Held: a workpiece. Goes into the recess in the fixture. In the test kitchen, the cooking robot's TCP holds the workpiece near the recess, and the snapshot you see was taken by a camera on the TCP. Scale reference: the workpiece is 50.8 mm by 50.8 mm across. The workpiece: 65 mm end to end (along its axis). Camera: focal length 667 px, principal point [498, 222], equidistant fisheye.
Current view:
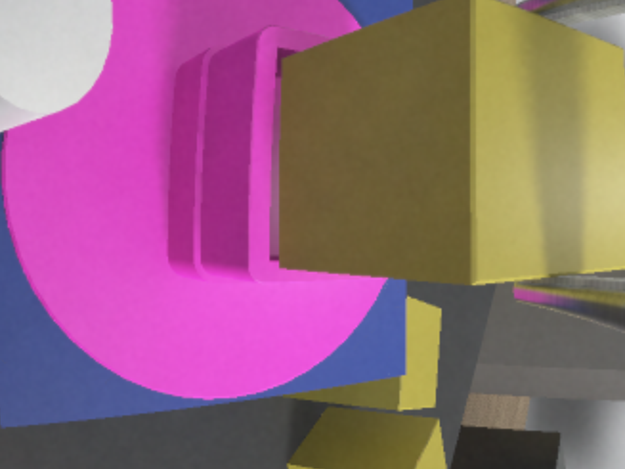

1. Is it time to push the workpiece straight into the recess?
No. Move the workpiece 2.1 mm toward the top of the picture. Then push it straight in.
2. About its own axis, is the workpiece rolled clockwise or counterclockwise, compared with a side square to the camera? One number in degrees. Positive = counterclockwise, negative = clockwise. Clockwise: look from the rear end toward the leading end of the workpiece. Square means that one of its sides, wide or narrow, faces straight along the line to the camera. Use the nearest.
-8
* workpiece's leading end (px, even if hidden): [361, 167]
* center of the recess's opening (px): [358, 160]
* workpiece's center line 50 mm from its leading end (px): [504, 151]
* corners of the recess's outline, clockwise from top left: [277, 47], [433, 79], [430, 257], [269, 261]
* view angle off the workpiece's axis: 37 degrees
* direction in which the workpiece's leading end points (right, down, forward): [-0.75, 0.01, 0.66]
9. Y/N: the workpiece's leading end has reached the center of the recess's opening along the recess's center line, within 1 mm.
yes
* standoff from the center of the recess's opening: 0.7 mm
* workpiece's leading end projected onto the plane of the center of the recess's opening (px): [359, 167]
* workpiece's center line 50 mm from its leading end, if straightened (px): [502, 153]
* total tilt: 1 degree
